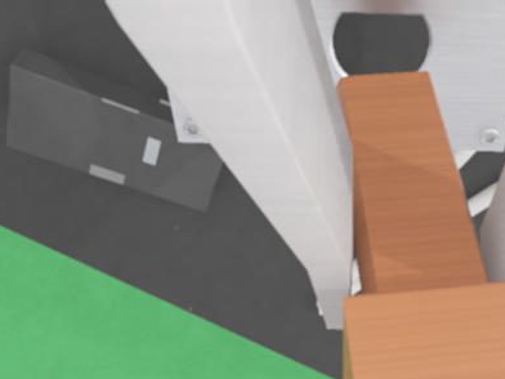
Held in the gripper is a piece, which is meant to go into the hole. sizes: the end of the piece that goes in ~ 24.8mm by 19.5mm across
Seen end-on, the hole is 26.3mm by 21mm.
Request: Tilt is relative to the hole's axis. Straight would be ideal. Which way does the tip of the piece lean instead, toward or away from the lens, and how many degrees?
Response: Toward the lens, 9.2°
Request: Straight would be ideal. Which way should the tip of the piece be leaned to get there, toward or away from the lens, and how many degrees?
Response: Away from the lens, 9.2°
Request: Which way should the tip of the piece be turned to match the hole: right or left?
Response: Right
